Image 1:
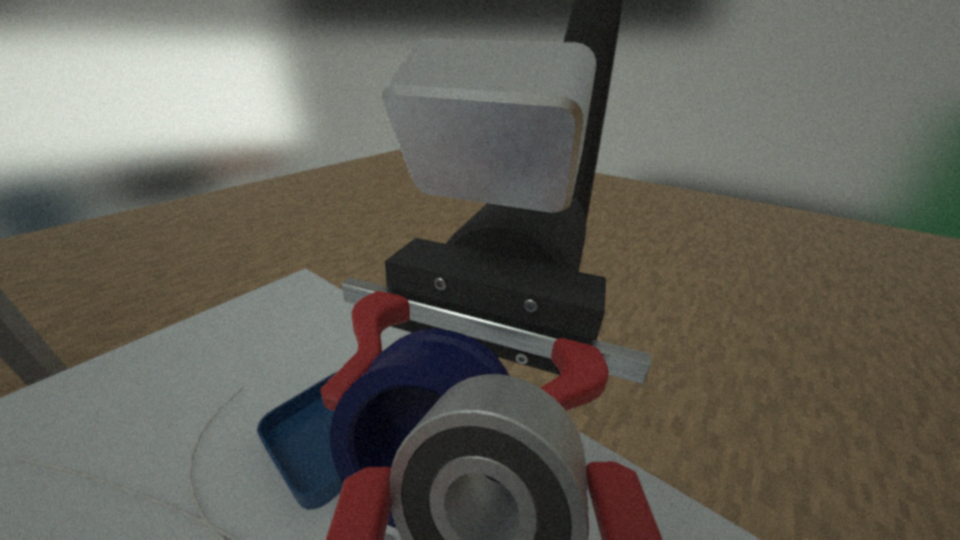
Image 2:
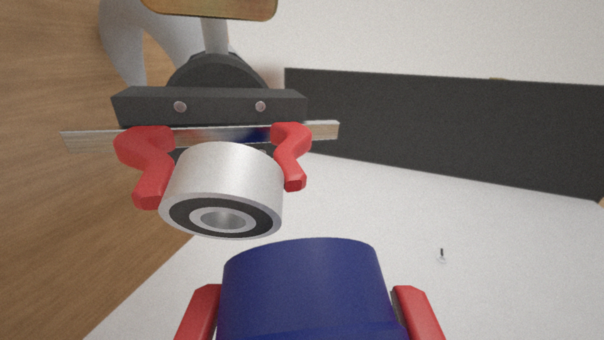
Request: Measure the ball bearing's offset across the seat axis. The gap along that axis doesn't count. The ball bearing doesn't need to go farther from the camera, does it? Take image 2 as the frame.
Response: Yes, it does.
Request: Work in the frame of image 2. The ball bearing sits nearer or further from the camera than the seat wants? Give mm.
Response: Nearer, 9.8 mm.
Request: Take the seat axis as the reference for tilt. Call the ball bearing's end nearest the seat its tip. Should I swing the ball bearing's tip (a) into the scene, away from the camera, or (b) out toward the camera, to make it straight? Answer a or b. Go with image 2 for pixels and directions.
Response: b
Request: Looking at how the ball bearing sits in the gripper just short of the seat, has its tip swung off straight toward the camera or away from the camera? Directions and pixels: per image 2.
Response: Its tip has swung 3.2° away from the camera.
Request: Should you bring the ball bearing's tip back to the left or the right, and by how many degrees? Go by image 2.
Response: The right, 5.0°
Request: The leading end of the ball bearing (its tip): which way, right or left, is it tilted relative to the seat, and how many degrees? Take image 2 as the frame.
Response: Left, 5.0°
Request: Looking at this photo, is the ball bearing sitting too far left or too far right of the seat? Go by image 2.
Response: It's sitting too far left.
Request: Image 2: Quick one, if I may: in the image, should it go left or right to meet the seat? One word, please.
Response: right
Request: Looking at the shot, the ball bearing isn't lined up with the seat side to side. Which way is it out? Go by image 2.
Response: Left
